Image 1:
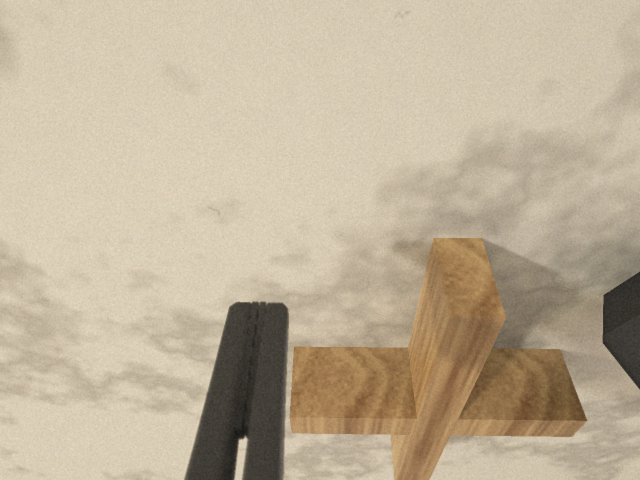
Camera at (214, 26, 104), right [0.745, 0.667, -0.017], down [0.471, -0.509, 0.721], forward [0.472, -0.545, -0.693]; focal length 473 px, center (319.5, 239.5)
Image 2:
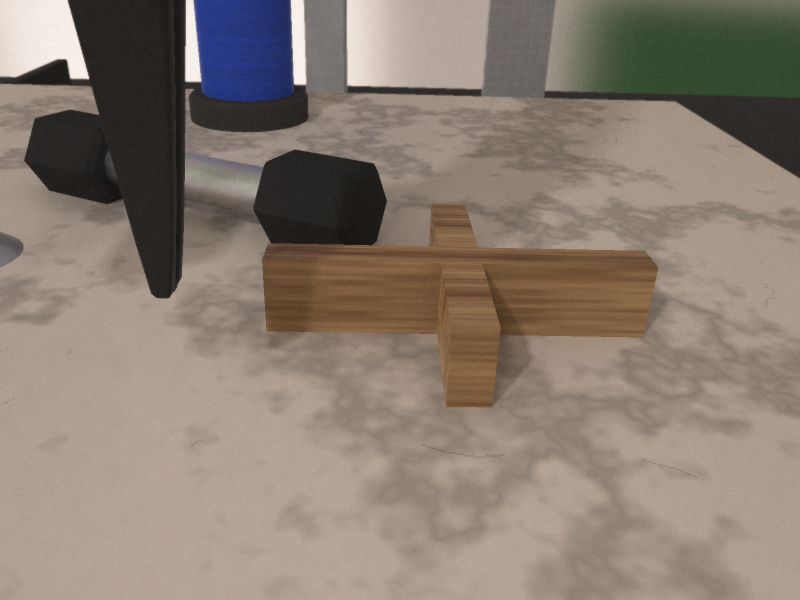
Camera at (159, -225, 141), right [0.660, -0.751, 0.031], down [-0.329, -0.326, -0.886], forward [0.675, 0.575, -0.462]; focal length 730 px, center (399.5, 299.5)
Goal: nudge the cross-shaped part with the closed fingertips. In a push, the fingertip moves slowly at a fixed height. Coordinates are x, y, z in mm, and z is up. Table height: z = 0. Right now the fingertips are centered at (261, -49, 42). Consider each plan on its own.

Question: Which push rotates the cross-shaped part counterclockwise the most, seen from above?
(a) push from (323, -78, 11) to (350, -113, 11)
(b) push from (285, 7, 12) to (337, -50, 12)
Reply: (a)
